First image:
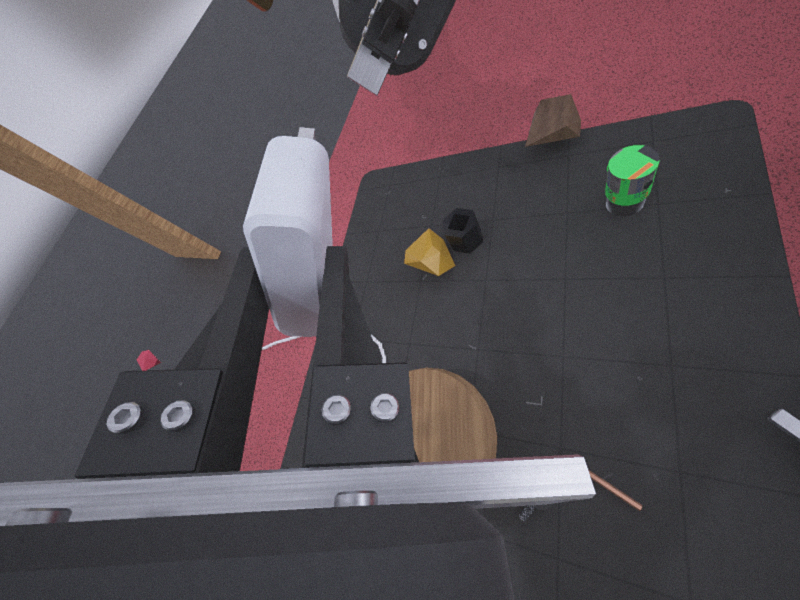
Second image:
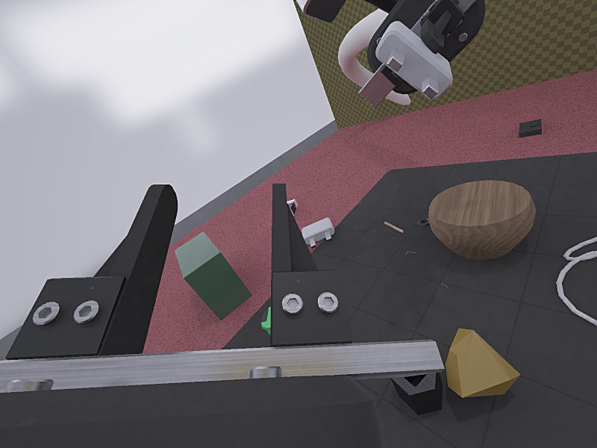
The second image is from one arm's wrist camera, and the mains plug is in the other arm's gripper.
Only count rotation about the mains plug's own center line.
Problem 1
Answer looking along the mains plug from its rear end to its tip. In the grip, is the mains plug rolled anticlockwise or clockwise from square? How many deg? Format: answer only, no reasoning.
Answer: Clockwise, 5°
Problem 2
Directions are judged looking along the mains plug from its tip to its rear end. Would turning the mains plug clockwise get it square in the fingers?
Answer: Yes
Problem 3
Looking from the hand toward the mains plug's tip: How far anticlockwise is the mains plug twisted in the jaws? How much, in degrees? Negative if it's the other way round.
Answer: -5
